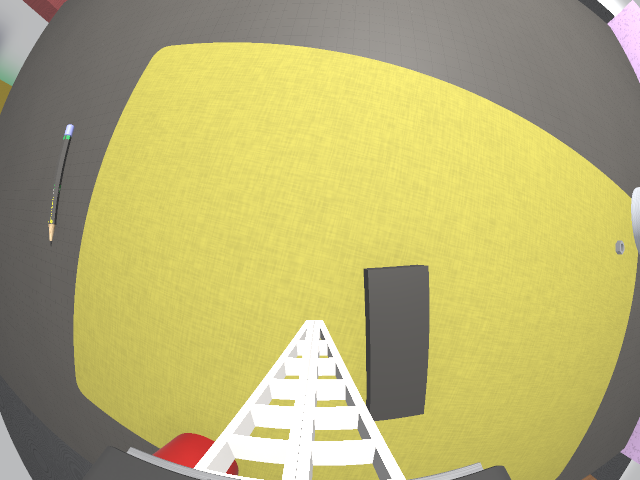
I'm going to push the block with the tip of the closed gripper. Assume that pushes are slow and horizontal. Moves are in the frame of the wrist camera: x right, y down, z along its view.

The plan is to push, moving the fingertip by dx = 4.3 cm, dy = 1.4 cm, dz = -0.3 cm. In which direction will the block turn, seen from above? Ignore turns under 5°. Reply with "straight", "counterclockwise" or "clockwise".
straight

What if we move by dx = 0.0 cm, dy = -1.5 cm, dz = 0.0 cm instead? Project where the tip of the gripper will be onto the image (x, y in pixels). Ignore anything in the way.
(314, 299)

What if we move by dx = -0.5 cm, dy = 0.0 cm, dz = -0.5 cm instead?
(306, 327)

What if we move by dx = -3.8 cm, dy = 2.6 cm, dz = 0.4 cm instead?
(254, 359)
